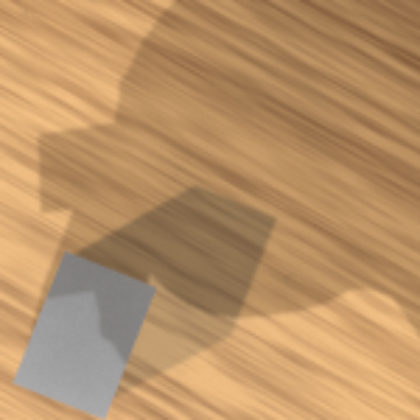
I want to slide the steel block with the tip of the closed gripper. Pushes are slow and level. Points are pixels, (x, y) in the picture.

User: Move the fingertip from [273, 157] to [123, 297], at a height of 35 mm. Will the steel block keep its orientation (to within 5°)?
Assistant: Yes.
